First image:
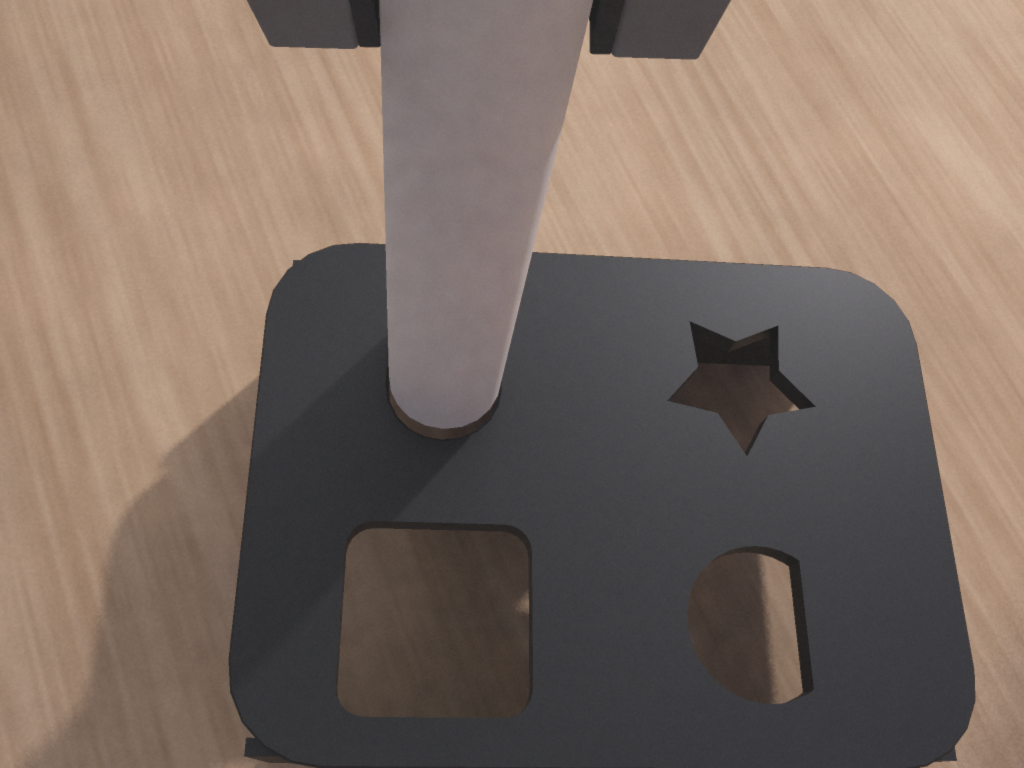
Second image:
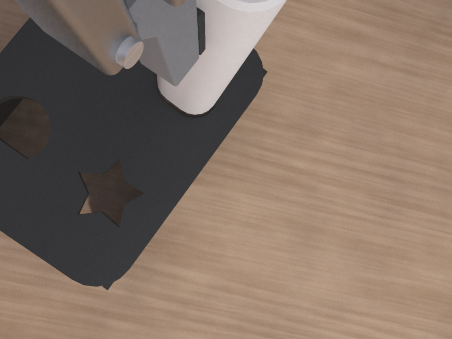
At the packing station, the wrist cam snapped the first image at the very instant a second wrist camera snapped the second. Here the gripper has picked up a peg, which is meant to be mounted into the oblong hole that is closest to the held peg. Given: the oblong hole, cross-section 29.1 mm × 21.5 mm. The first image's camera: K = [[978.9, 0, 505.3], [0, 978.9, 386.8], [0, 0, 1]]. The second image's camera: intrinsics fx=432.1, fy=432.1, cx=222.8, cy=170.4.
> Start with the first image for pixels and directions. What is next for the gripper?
It's lined up and straight, so slide it straight in.
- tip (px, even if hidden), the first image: (445,360)
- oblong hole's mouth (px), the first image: (444,368)
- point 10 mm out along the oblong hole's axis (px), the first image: (446,346)
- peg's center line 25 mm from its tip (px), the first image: (451,299)
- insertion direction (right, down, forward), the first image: [-0.10, 0.38, 0.92]
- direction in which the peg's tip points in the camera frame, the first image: [-0.10, 0.39, 0.92]
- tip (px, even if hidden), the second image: (187,86)
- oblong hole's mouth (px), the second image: (187,88)
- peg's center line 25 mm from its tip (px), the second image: (192,71)
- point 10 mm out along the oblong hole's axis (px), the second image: (188,83)
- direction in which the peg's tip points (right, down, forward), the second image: [-0.15, 0.04, 0.99]
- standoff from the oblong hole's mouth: 3.7 mm
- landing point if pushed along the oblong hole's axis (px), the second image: (187,88)
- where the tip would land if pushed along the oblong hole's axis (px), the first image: (444,368)
